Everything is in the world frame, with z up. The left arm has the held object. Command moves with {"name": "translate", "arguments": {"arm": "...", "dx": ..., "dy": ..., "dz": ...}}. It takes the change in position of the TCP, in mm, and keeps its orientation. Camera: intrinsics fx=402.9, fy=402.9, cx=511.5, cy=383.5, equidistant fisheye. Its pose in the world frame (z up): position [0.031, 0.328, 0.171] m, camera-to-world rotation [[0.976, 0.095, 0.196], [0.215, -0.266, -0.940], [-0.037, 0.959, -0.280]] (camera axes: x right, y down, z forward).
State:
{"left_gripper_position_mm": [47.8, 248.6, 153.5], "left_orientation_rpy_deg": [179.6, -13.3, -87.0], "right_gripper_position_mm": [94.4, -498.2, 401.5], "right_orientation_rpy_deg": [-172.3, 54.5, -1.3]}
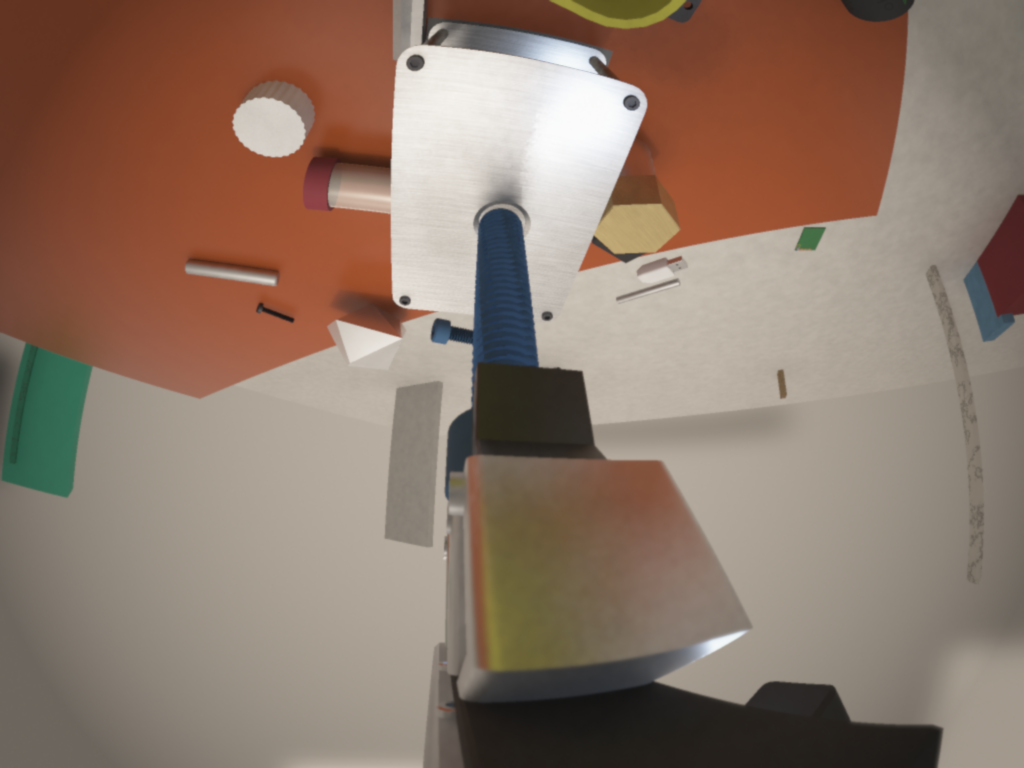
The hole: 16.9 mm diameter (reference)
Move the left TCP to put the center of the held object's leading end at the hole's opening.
{"name": "translate", "arguments": {"arm": "left", "dx": 0.7, "dy": -1.0, "dz": -1.8}}
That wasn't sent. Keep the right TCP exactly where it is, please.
{"name": "translate", "arguments": {"arm": "right", "dx": 0.0, "dy": 0.0, "dz": 0.0}}
